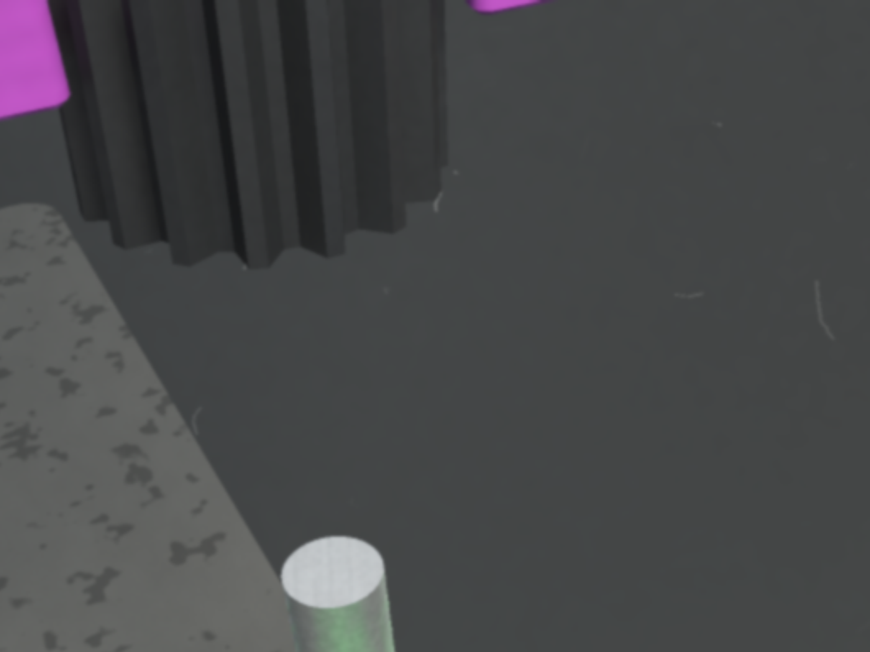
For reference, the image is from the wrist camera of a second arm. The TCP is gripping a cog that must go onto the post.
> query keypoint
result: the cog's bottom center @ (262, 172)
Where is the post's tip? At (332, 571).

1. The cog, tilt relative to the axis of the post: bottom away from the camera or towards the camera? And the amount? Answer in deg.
towards, 1°
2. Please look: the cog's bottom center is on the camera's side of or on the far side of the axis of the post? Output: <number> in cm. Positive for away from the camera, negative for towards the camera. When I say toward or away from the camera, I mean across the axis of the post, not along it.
-0.1
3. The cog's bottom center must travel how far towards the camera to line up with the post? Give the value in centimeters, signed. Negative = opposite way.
-0.1
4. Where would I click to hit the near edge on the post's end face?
(338, 606)
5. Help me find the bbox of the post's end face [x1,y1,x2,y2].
[282, 537, 383, 607]
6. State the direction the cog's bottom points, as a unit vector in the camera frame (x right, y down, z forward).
[0.03, 0.73, 0.68]
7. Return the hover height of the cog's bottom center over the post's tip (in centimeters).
4.4 cm
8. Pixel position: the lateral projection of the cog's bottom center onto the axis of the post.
(267, 164)
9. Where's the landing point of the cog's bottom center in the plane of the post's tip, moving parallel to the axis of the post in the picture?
(328, 579)
